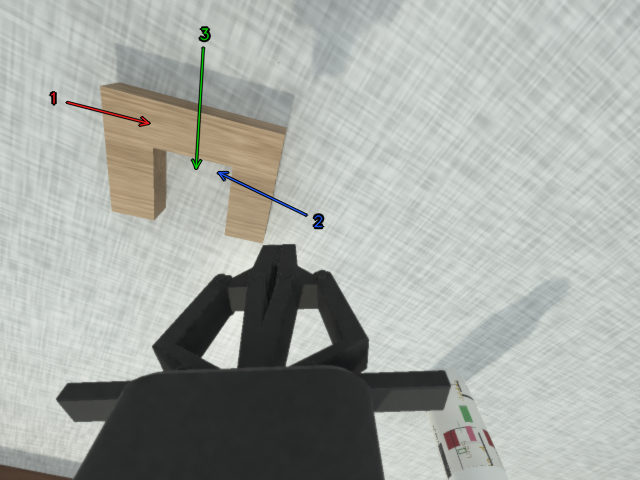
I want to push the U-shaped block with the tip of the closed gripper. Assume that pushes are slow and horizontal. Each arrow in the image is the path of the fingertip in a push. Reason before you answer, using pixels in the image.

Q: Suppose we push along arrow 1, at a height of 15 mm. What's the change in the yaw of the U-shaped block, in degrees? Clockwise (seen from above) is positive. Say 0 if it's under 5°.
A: Center of mass: [198, 161]
Path: [67, 102] to [148, 123]
Looking along the push, its line passes 19 mm left of the center of mass.
Pushing on the left turns it clockwise.
Answer: 9
